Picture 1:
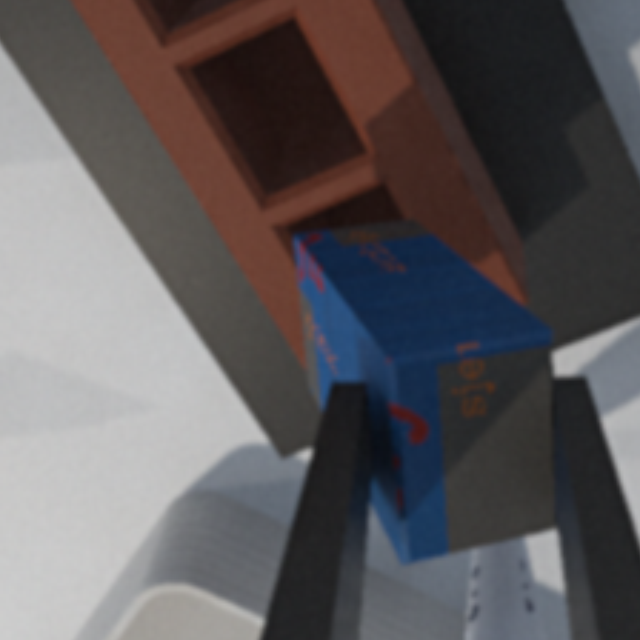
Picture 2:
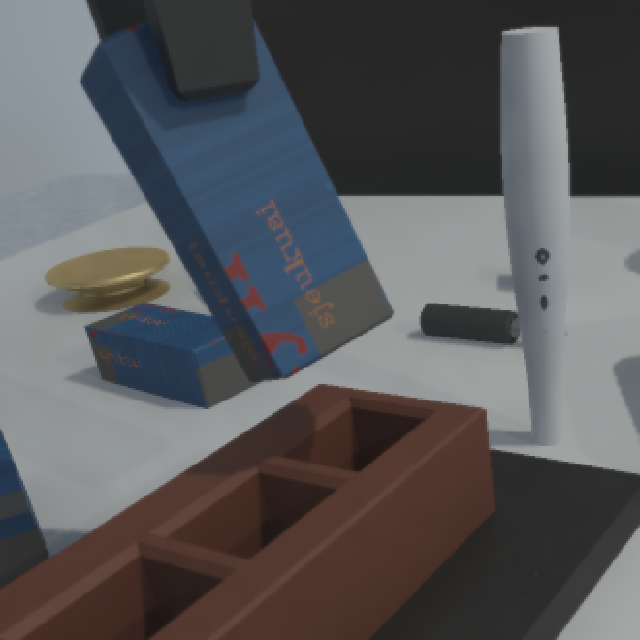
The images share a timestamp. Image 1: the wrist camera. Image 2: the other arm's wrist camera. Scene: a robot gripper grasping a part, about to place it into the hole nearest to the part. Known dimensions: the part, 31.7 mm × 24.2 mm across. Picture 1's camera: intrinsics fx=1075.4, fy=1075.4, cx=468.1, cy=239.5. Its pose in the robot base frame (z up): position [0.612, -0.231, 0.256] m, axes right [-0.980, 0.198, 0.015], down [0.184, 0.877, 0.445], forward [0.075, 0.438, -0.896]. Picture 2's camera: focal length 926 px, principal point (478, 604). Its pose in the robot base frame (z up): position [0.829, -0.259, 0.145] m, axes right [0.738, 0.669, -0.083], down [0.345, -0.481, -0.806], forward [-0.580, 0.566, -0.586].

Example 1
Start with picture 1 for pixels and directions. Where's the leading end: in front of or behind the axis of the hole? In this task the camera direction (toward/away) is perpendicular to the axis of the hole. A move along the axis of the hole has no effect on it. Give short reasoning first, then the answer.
Picture 1: leading end at (359, 301), hole at (367, 267)
Picture 2: leading end at (322, 350), hole at (353, 431)
Let g be the gap along the axis, d the offset away from picture 1's camera, and s the offset to the right in picture 1
s ≈ -0.6 mm
In picture 1 it looks 6.9 mm out along the axis: 0.47 g + 0.88 d = 6.9
In picture 2 it looks 19.9 mm out along the axis: 0.91 g + 0.11 d + 0.4 s = 19.9
Solving: g = 22.6 mm, d = -4.3 mm
Answer: In front

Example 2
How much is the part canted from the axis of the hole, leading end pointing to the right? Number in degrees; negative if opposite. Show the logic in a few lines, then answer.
Leading end at (359, 301)
50 mm back along its center line: (433, 393)
If it were straight, that would be at (336, 455)
The difference has a component of 86.4 px to the right
At about 6.26 px/mm, that's 86.4 / 6.26 = 13.8 mm
Its back end leans asin(13.8 / 50) = 16° that way, so its leading end points to the left
Answer: -16

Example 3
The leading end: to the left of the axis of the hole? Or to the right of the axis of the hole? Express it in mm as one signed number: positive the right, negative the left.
-0.6

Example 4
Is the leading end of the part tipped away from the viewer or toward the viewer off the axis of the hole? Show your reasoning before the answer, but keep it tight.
Leading end at (359, 301)
50 mm back along its center line: (433, 393)
If it were straight, that would be at (336, 455)
The difference has a component of 61.7 px toward the viewer
At about 5.13 px/mm, that's 61.7 / 5.13 = 12.0 mm
Its back end leans asin(12.0 / 50) = 14° that way, so its leading end points away from the viewer
Answer: Away

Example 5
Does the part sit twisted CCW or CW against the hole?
It sits twisted 24° CW.

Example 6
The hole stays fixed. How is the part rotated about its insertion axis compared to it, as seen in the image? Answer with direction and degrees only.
clockwise 24 degrees
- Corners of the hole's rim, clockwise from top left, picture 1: (283, 230), (384, 185), (449, 304), (352, 344)
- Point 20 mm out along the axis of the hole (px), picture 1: (361, 313)
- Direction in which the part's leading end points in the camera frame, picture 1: [-0.33, -0.24, 0.91]
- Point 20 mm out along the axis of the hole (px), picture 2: (339, 356)
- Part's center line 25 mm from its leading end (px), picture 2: (269, 250)
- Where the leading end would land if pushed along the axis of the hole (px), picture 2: (338, 436)
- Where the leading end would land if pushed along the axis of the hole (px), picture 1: (367, 250)

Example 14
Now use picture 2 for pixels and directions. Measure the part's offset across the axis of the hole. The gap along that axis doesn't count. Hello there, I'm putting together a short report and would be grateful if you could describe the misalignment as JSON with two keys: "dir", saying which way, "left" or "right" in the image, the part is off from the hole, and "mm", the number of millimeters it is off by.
{"dir": "left", "mm": 4.0}

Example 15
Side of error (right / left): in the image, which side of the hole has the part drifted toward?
Left
